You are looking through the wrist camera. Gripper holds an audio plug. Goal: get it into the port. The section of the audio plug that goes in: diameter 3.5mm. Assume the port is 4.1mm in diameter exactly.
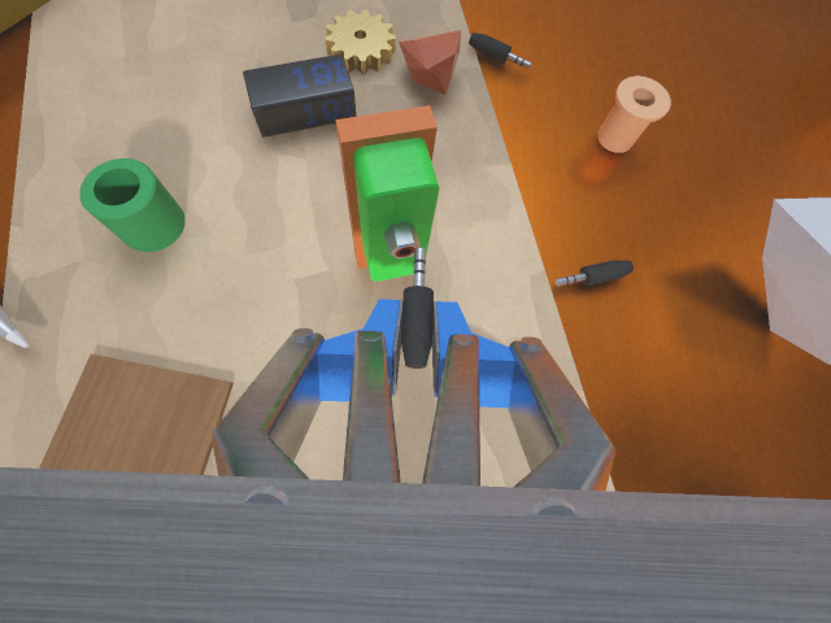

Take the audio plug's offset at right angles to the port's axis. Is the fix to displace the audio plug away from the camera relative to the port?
Yes
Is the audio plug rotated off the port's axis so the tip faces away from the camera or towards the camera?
away
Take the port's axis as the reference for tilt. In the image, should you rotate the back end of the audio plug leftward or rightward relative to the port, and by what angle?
Rightward, 16°
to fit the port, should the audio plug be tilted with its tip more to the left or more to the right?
left
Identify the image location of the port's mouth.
(405, 251)
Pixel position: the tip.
(420, 249)
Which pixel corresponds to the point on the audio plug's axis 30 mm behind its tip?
(416, 344)
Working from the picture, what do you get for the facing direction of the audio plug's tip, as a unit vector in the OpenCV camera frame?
[0.04, -0.94, 0.33]
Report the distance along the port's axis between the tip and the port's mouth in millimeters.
1.6 mm
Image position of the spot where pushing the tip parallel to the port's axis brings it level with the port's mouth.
(418, 244)
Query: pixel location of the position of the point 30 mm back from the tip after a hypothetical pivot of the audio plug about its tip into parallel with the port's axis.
(446, 341)
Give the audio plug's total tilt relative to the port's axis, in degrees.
16°
